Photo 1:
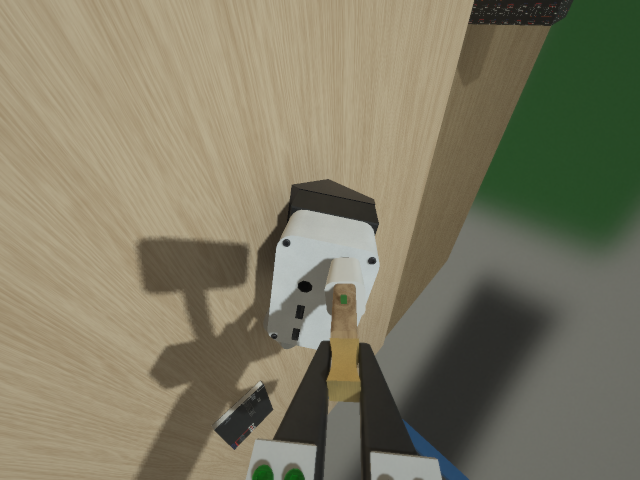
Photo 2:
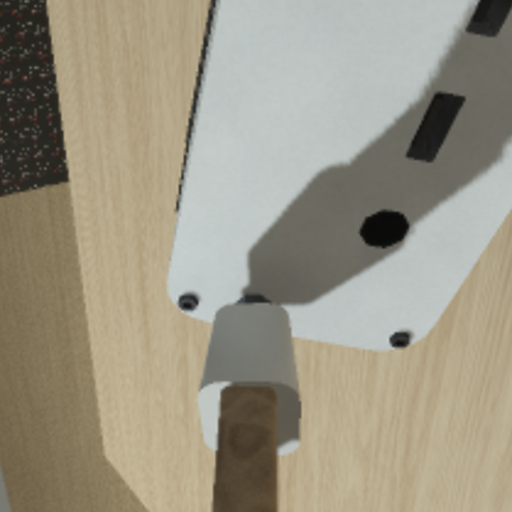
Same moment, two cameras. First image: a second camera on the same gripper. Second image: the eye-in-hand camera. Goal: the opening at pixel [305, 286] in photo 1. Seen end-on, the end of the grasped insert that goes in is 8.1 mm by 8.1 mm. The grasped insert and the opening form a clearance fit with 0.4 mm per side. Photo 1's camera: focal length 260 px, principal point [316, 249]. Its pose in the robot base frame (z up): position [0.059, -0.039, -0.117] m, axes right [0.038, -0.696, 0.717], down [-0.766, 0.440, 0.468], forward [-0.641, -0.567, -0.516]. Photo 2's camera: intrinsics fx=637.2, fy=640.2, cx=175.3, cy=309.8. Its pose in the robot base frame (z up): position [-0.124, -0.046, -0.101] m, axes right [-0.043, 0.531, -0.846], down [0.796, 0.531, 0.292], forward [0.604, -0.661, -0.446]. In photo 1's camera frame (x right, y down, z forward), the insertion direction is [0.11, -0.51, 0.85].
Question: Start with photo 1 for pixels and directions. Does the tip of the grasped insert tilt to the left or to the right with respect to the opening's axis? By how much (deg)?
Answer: left, 0.7°
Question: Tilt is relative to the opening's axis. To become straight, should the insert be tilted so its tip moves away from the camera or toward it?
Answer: It should be tilted so its tip moves away from the camera.
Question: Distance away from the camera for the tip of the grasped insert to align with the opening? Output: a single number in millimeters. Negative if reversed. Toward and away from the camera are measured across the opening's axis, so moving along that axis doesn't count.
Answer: +23
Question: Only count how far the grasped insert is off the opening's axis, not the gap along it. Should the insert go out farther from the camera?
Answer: Yes
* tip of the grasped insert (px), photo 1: [345, 262]
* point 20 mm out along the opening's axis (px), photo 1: [299, 309]
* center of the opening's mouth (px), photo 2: [384, 229]
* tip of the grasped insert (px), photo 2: [253, 307]
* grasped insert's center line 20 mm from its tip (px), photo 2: [251, 377]
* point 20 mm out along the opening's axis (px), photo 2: [399, 302]
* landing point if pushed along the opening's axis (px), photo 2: [253, 300]
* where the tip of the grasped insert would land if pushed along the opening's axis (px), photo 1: [345, 260]
